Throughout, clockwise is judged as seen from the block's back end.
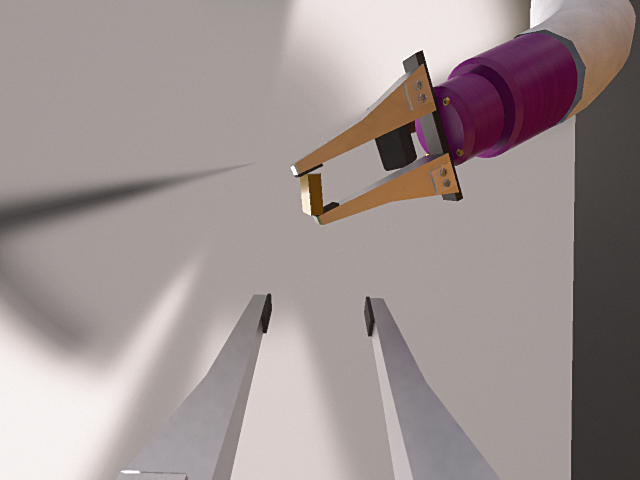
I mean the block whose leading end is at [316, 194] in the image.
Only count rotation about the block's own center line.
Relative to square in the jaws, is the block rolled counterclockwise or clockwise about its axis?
Counterclockwise
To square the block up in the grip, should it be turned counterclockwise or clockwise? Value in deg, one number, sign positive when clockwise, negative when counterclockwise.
+20
